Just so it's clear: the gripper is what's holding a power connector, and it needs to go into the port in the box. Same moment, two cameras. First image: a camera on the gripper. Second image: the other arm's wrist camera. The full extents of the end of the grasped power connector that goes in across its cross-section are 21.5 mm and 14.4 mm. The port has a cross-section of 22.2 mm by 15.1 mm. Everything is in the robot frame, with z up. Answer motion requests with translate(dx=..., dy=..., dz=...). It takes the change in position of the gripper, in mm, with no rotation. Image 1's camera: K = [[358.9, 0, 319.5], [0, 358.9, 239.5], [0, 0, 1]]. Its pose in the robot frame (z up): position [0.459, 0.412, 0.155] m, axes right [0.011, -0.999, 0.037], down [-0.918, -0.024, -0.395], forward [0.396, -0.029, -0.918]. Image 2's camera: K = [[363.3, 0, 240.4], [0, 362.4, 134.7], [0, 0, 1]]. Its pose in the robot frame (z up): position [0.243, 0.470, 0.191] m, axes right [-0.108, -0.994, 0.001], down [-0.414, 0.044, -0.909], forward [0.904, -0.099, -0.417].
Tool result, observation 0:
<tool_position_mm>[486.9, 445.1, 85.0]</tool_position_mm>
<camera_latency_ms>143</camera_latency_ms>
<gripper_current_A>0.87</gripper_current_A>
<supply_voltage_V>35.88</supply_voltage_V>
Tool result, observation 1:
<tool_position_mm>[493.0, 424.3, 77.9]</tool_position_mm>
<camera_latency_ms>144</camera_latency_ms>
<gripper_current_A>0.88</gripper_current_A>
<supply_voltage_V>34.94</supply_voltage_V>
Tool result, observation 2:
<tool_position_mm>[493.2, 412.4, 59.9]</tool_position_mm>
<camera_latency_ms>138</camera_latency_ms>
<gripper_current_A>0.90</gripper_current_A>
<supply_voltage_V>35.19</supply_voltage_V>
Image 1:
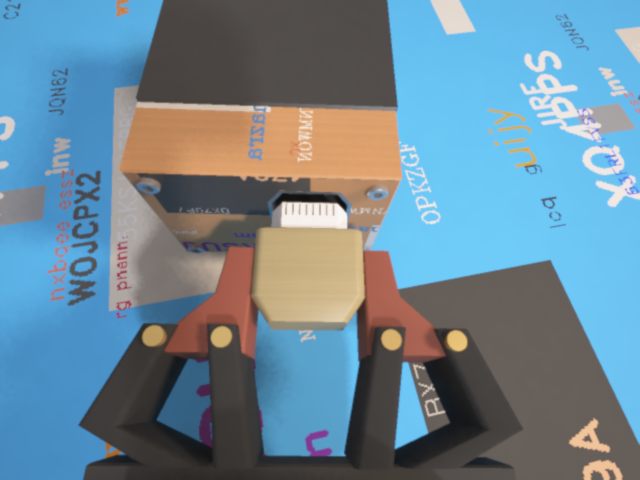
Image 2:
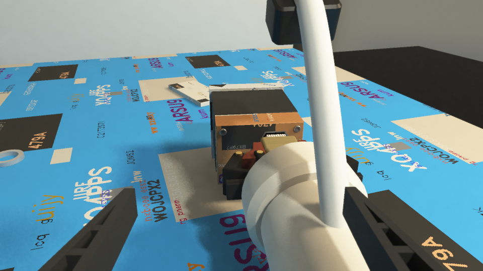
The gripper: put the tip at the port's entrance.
translate(dx=2.6, dy=0.0, dz=0.0)
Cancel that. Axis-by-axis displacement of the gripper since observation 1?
[0.2, -11.9, -18.0]
